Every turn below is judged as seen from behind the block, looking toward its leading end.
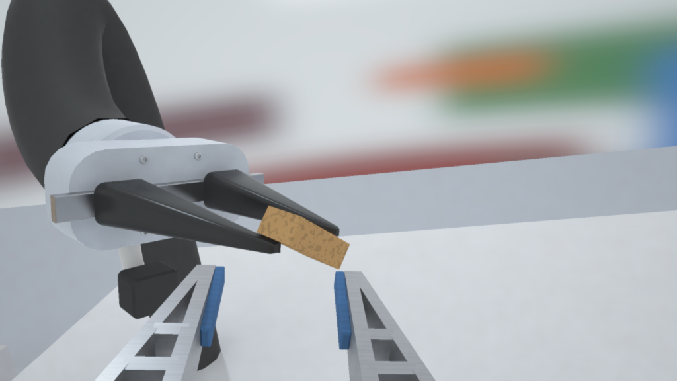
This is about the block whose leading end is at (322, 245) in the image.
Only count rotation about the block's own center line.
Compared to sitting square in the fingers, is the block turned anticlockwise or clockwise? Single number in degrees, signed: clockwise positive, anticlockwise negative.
-30

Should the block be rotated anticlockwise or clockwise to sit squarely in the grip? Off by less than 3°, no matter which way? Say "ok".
clockwise
